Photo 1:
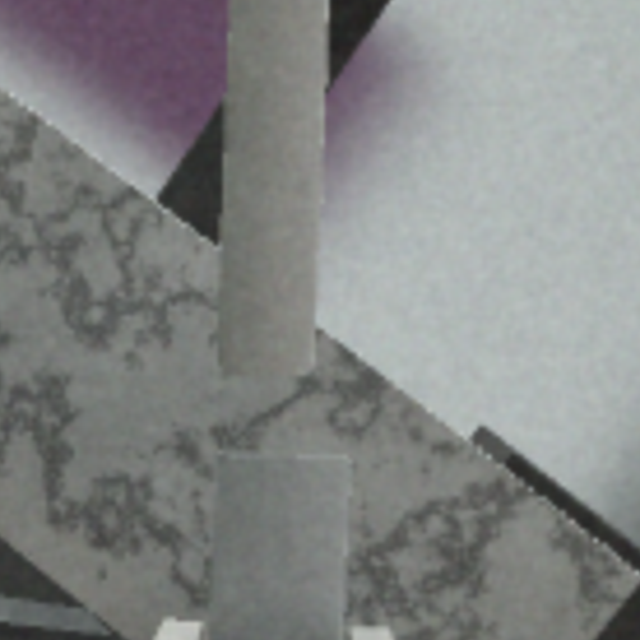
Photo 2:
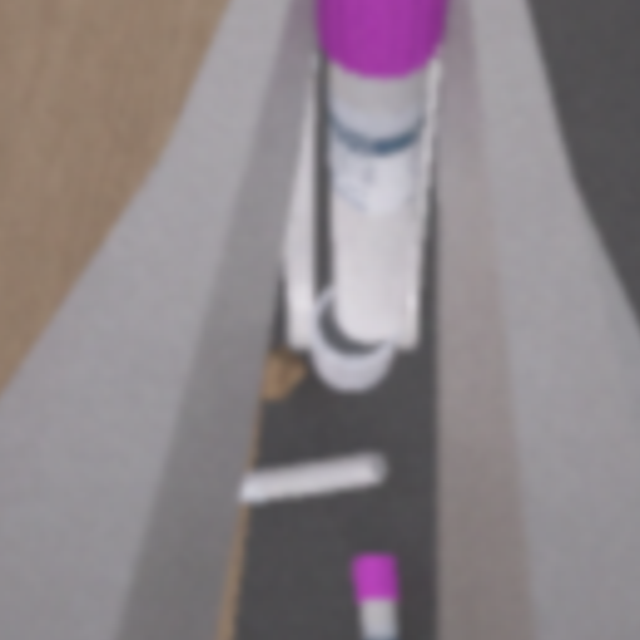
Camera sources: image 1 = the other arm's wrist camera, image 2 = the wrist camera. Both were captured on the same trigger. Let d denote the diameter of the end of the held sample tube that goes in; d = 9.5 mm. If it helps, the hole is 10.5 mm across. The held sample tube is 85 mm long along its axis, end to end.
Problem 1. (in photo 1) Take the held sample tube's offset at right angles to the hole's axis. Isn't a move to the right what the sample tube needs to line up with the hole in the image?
Yes
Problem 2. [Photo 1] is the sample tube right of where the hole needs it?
no
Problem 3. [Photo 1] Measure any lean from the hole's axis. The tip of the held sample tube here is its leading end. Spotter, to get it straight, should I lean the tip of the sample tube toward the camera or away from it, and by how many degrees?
Toward the camera, 13°
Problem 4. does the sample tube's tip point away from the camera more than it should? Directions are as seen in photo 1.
yes
